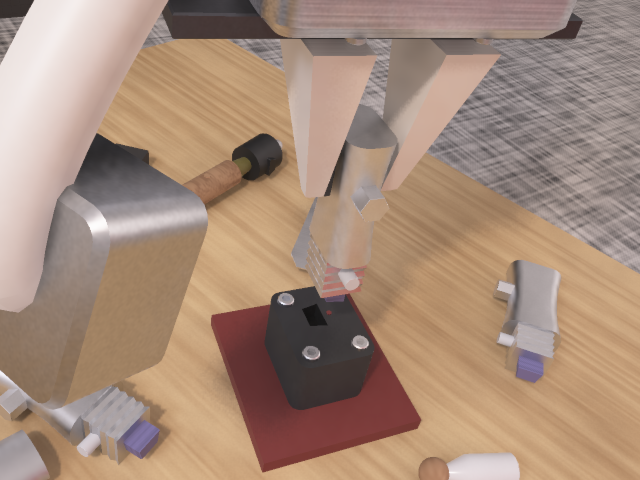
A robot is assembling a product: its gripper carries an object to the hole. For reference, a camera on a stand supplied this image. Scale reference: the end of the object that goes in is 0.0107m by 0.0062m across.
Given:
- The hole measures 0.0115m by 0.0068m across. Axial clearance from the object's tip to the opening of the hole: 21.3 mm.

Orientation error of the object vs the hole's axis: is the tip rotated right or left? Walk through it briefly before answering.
Tip at (330, 292)
50 mm back along its center line: (351, 174)
If it were straight, that would be at (357, 177)
The difference has a component of 6.1 px left
At about 3.29 px/mm, that's 6.1 / 3.29 = 1.9 mm
Its rear end leans asin(1.9 / 50) = 2° that way, so its tip points right
Answer: right
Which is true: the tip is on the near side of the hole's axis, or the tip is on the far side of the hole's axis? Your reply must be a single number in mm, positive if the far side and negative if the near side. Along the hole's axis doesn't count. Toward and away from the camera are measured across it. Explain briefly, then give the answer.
Tip at (330, 292), hole at (314, 315)
Gap along the axis ≈ 21.3 mm
Pushed straight in, it lands at (320, 332)
Its miss has a component of 14.7 px to the near side
Scale that way ≈ 1.96 px/mm
Offset = 14.7 / 1.96 = 7.5 mm
Answer: -7.5
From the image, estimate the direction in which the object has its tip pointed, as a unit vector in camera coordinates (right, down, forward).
[-0.12, 0.77, 0.62]
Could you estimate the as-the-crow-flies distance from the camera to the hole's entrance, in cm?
24.8 cm
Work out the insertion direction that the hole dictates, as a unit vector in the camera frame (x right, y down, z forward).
[-0.16, 0.75, 0.64]
